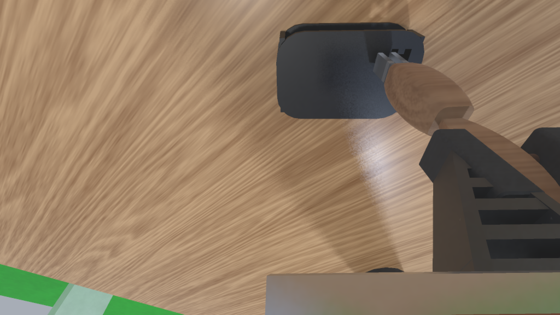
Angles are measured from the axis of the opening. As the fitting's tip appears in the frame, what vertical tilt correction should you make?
Tip tilted down
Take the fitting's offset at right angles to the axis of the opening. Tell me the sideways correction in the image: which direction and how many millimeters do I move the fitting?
Right, 9 mm
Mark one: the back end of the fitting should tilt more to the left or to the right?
left
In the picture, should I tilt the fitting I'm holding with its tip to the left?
No
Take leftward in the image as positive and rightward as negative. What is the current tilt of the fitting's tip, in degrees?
5°
